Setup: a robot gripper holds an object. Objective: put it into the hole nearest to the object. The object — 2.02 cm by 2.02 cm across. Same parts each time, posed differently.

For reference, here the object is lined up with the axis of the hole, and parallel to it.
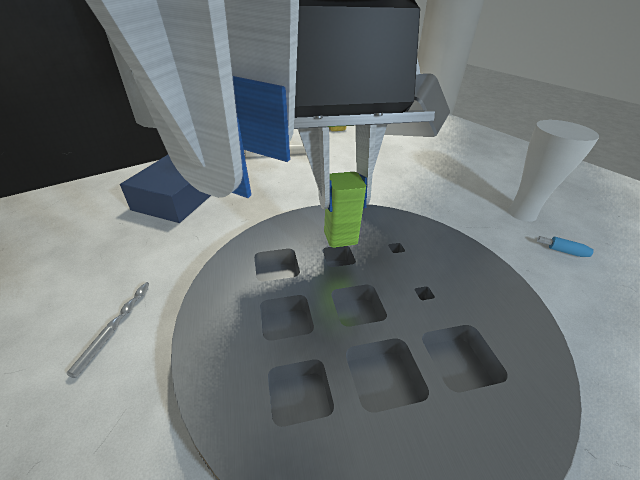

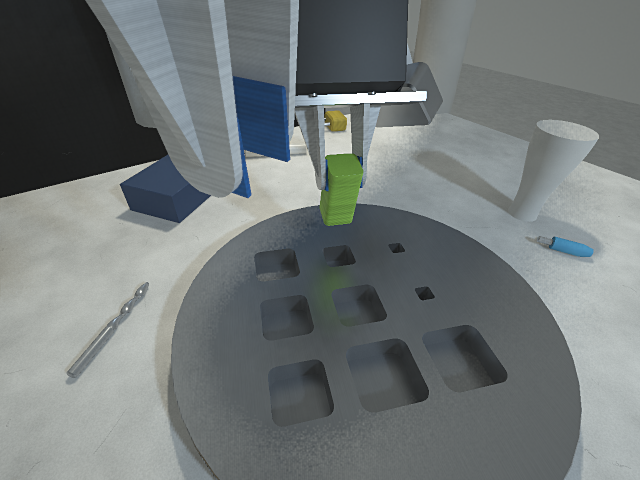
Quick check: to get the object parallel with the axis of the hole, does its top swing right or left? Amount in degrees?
left, 4°
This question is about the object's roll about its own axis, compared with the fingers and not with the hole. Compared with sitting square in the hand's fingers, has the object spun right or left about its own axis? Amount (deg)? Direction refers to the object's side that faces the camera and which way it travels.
0°
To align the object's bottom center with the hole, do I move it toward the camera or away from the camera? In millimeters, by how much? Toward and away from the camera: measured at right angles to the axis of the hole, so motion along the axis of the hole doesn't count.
toward, 14.6 mm
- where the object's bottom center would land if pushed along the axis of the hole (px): [333, 242]

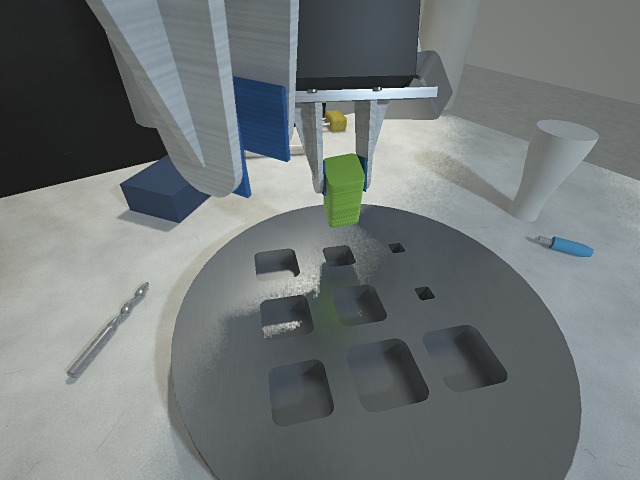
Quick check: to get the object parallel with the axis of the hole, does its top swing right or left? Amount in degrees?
right, 1°
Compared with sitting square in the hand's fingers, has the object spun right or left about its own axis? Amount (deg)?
right, 1°
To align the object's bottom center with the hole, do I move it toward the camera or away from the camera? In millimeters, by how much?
toward, 4.6 mm
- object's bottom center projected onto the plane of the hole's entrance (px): [337, 251]

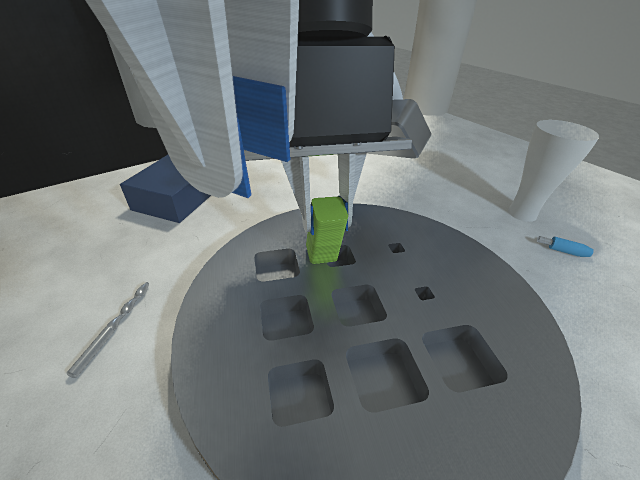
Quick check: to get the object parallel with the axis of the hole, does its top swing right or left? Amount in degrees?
left, 5°
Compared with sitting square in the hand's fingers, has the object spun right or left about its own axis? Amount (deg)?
0°
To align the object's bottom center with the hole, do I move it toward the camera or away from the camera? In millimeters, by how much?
toward, 0.7 mm
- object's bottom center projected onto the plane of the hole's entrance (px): [321, 253]

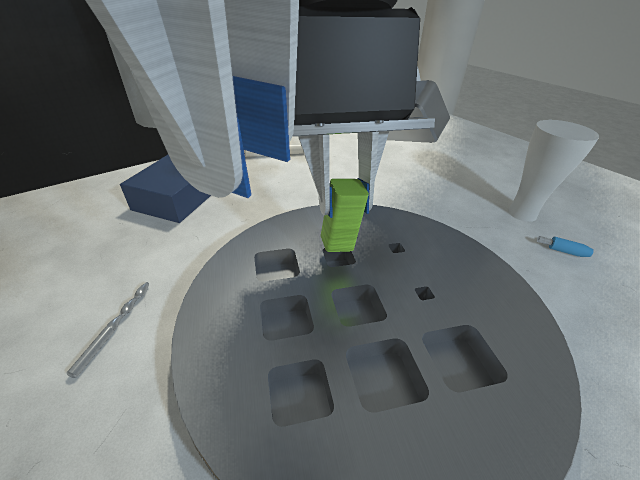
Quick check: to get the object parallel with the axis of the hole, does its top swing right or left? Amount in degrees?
left, 6°
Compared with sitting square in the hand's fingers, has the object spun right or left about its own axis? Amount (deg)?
0°
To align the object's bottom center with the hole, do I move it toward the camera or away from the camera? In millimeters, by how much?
away, 1.9 mm
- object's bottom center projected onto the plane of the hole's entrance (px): [335, 257]

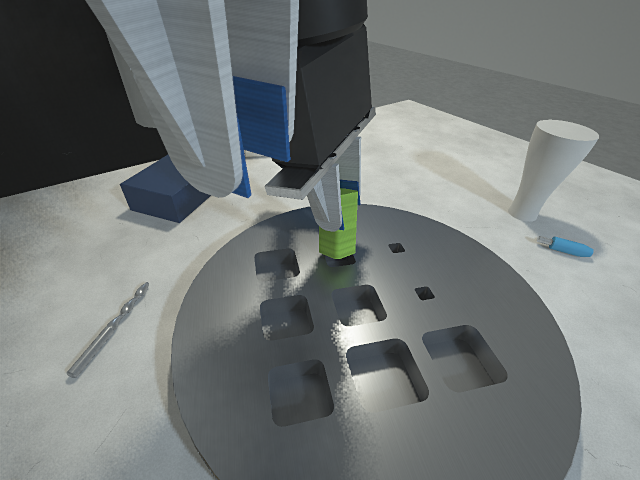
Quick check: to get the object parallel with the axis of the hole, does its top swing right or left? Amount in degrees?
right, 4°
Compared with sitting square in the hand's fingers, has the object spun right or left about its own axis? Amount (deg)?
left, 19°
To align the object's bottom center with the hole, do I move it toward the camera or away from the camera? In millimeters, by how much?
away, 1.5 mm
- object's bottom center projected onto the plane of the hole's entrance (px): [336, 256]

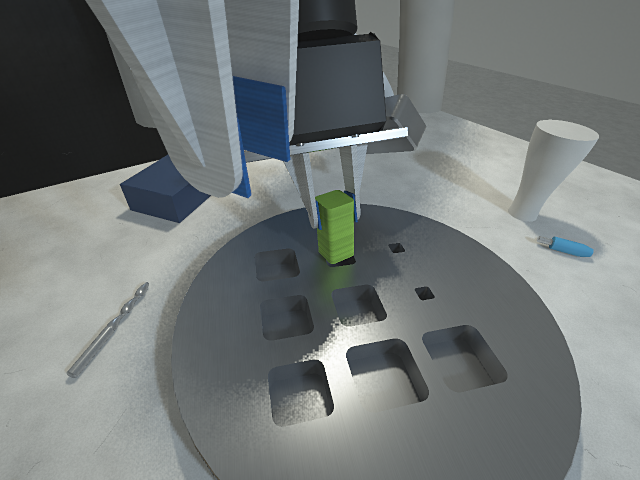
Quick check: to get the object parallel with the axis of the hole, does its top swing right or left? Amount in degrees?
right, 6°
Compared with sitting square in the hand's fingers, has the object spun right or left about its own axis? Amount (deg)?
right, 14°
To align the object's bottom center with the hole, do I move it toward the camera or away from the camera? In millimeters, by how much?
toward, 1.0 mm
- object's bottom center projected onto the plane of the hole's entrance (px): [335, 254]

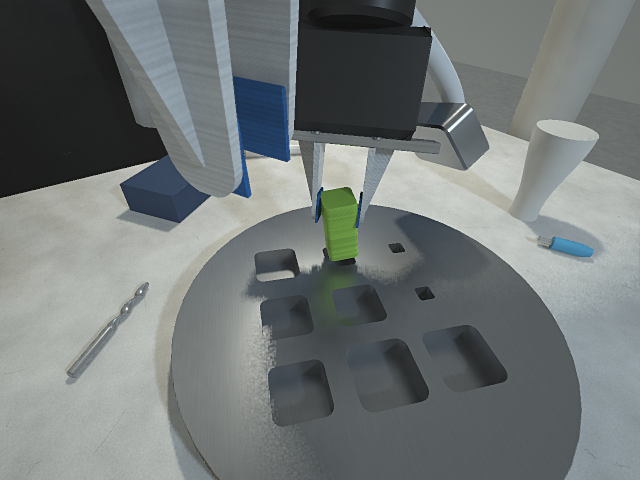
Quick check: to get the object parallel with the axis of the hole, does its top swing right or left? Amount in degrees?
right, 7°
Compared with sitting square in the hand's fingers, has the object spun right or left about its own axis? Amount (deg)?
right, 19°
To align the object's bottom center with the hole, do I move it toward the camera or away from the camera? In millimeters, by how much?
away, 2.0 mm
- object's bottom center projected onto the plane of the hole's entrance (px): [340, 257]
